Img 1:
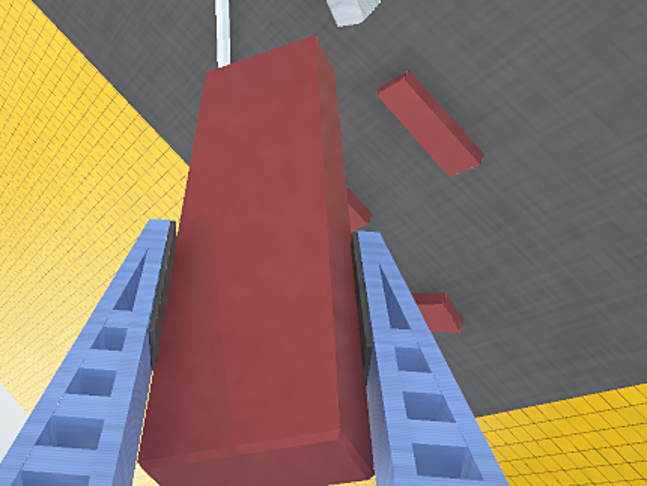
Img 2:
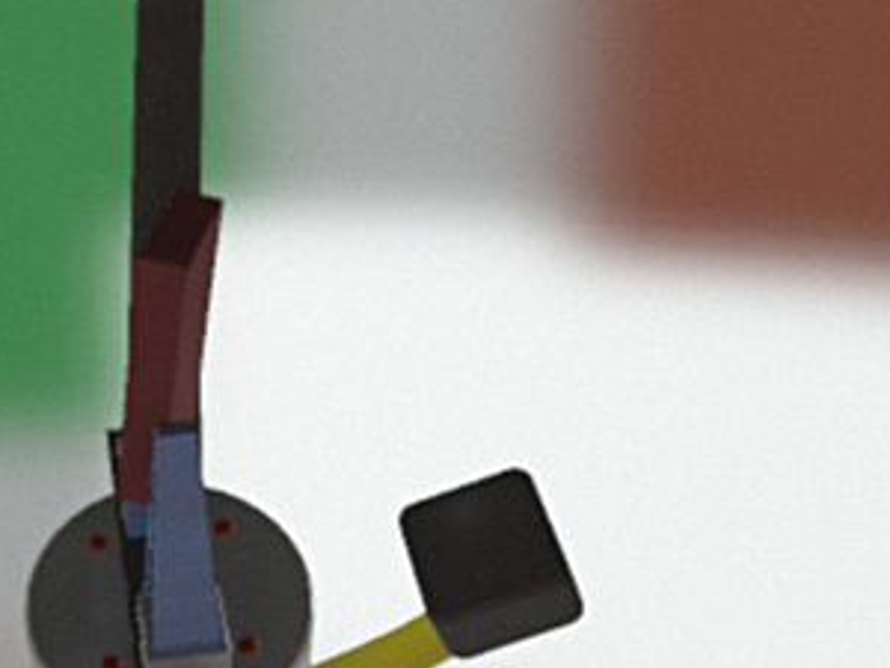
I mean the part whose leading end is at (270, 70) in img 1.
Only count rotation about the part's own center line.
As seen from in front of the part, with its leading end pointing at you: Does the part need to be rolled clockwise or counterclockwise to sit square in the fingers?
Counterclockwise

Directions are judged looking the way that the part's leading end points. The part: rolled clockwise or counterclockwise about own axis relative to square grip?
Counterclockwise

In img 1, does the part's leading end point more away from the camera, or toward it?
Away

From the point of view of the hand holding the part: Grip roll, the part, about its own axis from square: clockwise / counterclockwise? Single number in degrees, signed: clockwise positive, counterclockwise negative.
-26

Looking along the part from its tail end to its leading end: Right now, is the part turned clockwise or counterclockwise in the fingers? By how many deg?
Counterclockwise, 26°
